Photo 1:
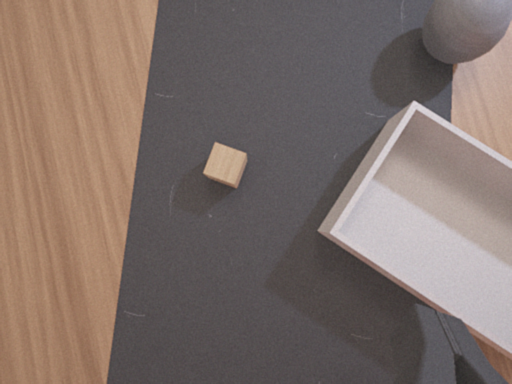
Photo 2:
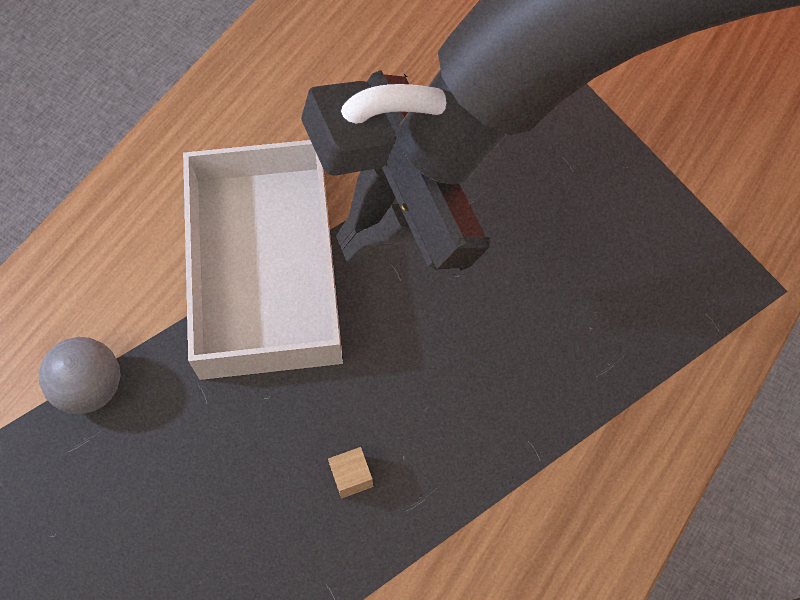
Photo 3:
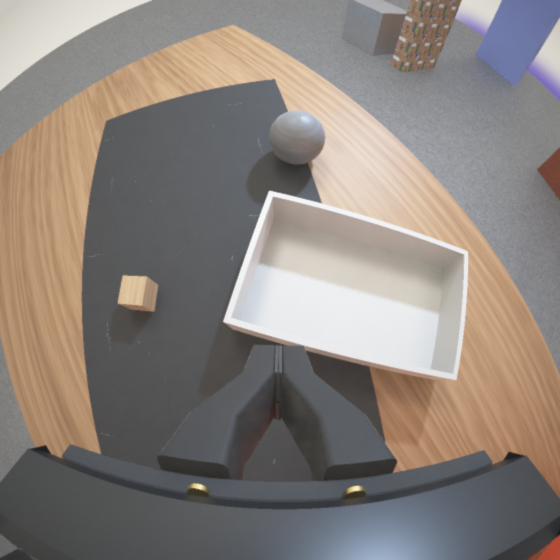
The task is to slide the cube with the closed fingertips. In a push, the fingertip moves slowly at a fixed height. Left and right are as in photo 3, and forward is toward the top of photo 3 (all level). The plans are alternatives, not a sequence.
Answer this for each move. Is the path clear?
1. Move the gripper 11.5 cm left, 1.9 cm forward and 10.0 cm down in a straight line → No
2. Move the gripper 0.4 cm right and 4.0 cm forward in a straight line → Yes
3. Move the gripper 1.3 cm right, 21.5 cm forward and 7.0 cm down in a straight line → No
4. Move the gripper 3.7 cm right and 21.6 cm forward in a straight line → Yes
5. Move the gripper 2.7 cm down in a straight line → Yes
